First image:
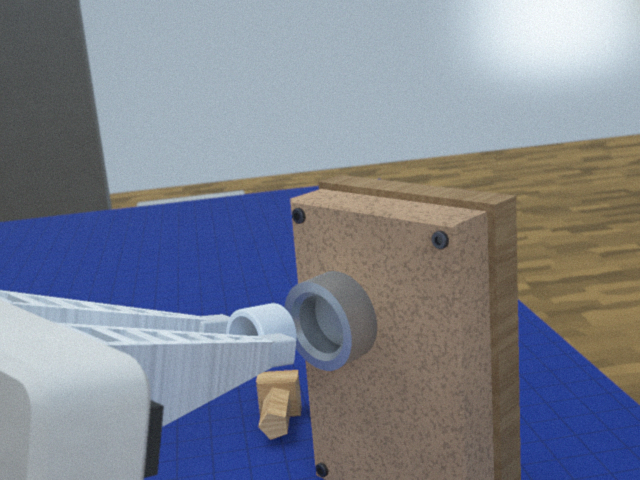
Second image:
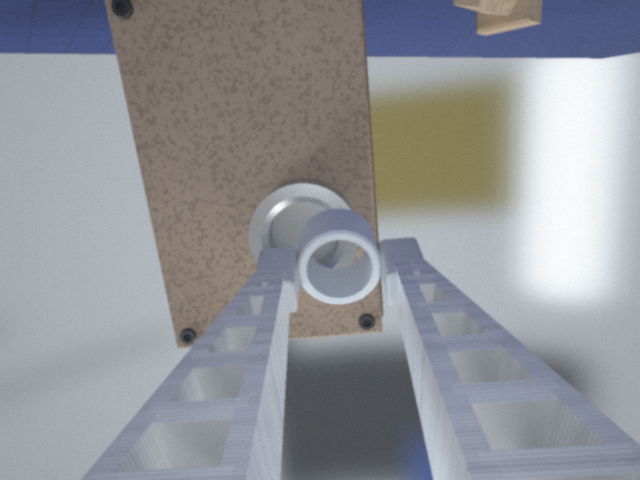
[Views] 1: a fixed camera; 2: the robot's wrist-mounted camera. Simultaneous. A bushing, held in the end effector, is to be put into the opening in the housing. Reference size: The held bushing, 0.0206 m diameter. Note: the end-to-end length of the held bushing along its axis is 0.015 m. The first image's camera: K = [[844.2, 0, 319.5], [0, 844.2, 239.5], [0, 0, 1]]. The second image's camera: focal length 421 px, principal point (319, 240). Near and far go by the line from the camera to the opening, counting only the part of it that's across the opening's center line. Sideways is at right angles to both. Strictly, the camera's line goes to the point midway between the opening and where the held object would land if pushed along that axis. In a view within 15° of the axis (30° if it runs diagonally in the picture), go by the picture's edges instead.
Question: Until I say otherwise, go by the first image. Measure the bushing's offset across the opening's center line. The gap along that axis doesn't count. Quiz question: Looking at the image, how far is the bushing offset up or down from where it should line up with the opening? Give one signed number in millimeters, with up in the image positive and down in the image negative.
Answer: +4.2 mm

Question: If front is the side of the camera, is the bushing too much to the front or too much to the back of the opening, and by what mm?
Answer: Too much to the back, 9.0 mm.

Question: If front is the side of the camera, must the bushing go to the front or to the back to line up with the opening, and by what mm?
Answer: To the front, 9.0 mm.

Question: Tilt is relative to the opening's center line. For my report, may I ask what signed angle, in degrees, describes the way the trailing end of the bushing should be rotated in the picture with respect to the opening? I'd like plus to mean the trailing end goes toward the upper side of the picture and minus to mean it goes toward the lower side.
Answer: -9°

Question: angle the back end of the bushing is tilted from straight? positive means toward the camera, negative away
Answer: +4°

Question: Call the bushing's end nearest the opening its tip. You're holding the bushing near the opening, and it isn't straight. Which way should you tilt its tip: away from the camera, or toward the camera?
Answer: toward

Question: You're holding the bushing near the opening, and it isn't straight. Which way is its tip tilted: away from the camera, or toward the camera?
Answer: away
